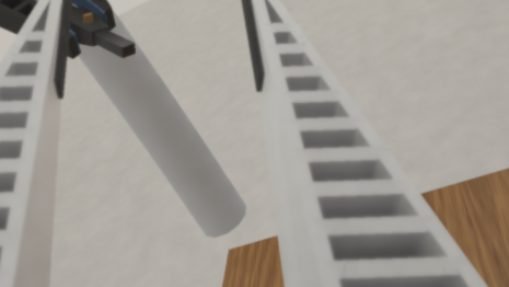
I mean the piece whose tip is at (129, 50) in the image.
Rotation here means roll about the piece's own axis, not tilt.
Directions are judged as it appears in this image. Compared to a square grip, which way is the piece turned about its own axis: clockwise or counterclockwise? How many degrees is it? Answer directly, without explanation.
Clockwise, 20.2 degrees
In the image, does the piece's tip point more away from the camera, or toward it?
Toward
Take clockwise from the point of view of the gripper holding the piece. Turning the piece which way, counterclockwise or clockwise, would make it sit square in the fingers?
Clockwise
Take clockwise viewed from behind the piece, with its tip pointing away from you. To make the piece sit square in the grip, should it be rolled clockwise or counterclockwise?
Clockwise
